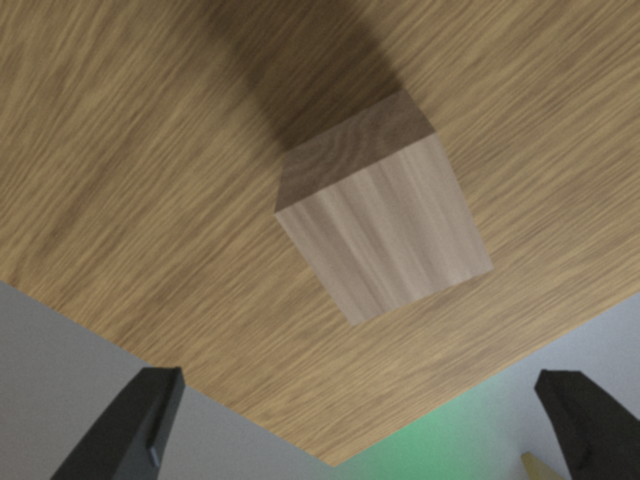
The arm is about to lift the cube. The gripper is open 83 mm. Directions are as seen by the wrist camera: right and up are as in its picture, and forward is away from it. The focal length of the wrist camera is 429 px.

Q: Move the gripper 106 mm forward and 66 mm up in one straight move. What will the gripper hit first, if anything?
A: The cube

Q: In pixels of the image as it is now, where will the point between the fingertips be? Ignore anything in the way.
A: (340, 170)
